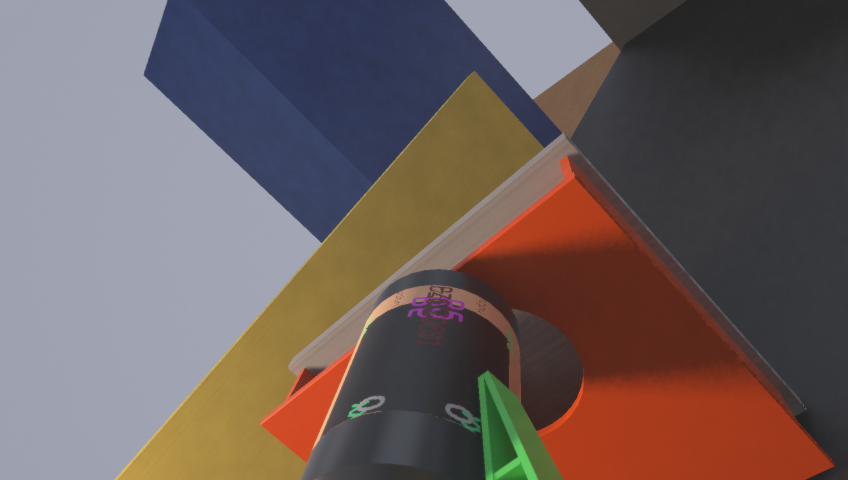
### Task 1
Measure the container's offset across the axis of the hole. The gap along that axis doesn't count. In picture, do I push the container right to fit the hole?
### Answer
Yes
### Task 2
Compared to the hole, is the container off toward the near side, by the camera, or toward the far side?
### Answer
Toward the near side, 16.1 mm.
